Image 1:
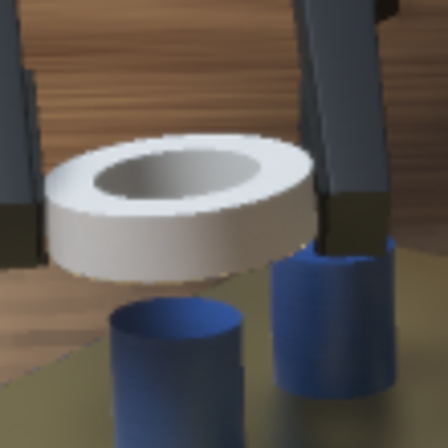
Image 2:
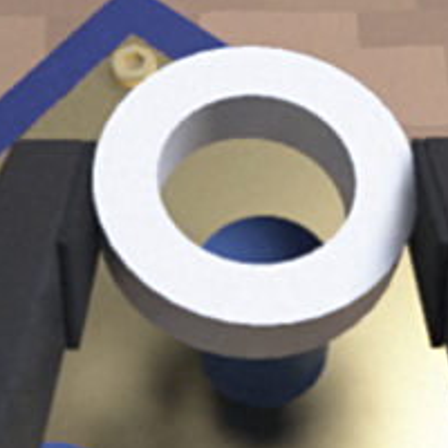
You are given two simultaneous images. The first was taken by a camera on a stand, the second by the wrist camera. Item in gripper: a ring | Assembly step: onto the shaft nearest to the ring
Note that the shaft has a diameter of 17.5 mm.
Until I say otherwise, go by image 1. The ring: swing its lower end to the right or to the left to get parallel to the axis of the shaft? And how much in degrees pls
4.5 deg left
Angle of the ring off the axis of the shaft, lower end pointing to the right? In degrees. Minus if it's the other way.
4.5
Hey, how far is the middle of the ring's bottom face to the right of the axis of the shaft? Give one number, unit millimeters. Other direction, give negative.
1.7
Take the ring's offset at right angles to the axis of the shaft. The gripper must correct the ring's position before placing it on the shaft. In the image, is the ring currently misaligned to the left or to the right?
To the right
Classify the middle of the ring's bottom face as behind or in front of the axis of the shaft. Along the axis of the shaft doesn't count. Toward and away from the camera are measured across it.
In front
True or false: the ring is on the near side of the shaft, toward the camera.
True
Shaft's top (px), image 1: (175, 317)
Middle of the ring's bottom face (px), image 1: (184, 240)
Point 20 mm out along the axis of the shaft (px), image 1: (169, 169)
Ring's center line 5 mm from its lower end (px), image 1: (180, 203)
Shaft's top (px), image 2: (264, 277)
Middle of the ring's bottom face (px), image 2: (250, 217)
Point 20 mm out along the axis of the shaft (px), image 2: (265, 190)
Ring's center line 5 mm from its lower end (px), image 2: (254, 195)
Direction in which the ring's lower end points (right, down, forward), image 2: [-0.06, 0.51, 0.86]
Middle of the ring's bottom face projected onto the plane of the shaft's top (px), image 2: (251, 263)
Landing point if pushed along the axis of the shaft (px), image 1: (188, 321)
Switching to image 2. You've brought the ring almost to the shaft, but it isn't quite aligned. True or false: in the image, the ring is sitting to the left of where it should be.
True
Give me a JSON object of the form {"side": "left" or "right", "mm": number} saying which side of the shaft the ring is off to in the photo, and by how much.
{"side": "left", "mm": 1.6}
